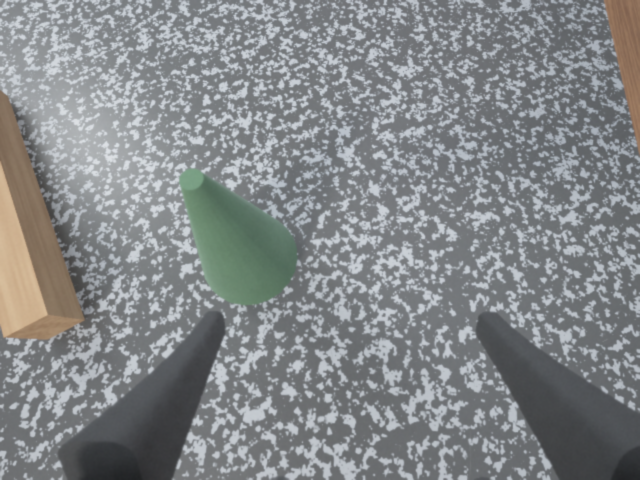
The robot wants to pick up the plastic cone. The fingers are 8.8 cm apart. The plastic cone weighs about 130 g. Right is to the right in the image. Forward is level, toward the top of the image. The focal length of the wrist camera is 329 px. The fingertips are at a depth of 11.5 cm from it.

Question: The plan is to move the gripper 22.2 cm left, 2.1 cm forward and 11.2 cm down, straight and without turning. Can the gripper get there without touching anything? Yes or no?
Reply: No

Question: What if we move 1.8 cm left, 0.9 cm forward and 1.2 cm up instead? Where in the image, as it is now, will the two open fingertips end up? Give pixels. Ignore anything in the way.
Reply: [161, 289] and [432, 290]

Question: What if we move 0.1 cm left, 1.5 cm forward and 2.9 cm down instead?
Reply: [244, 294] and [439, 294]

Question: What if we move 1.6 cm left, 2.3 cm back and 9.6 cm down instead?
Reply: [239, 376] and [385, 376]

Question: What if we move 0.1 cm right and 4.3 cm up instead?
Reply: [174, 306] and [565, 307]

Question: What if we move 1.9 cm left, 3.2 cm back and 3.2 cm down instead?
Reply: [193, 408] and [408, 409]

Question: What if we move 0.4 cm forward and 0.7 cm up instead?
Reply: [220, 308] and [483, 308]

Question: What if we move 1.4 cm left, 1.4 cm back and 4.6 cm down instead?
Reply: [220, 361] and [407, 361]

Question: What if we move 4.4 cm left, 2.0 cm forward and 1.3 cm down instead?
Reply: [129, 276] and [345, 276]
